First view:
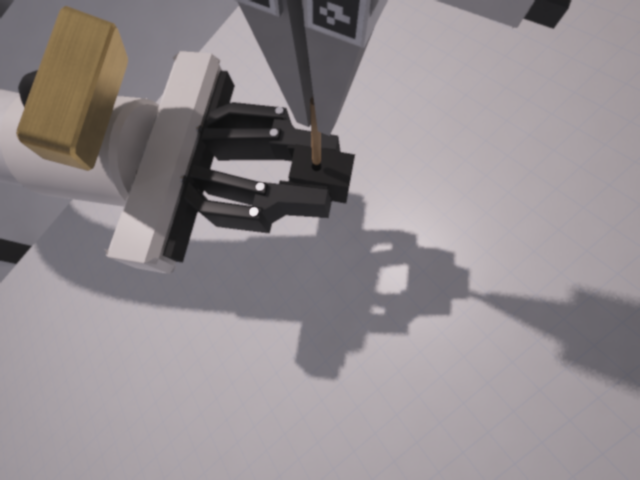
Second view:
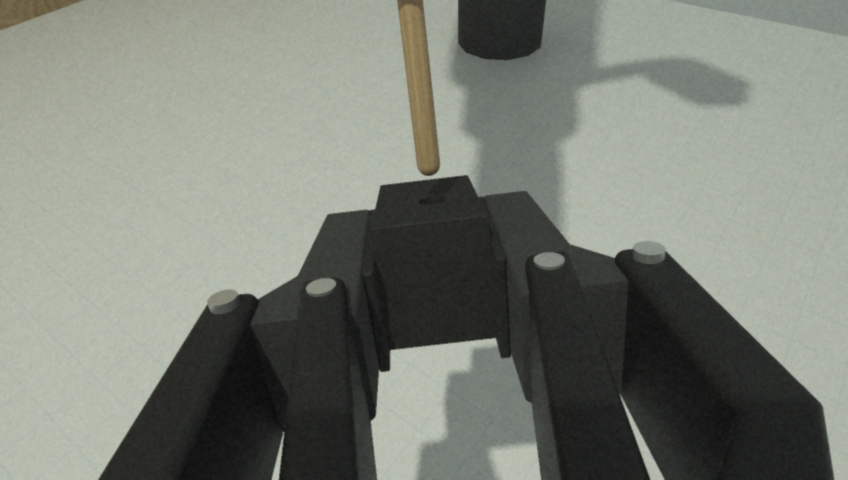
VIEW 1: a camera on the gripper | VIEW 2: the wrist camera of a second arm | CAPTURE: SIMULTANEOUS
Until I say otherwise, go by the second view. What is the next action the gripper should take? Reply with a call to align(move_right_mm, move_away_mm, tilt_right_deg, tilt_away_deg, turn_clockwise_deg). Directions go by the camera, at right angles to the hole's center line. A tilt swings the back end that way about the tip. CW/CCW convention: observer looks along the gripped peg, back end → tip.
align(0.0, 0.0, 0, 0, 0)
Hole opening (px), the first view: (316, 166)
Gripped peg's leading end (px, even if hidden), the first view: (316, 162)
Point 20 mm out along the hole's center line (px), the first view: (316, 148)
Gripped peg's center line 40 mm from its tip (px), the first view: (315, 119)
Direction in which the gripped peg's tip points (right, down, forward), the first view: [0.00, 0.27, 0.96]
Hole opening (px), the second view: (432, 200)
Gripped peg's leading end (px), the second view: (429, 175)
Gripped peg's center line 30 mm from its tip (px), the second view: (411, 10)
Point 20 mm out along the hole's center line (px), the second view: (421, 97)
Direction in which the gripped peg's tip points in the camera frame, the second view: [0.11, 0.94, 0.32]
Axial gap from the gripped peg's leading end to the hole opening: 5 mm
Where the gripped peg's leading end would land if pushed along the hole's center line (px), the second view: (432, 200)
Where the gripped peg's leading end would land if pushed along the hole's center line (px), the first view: (316, 166)
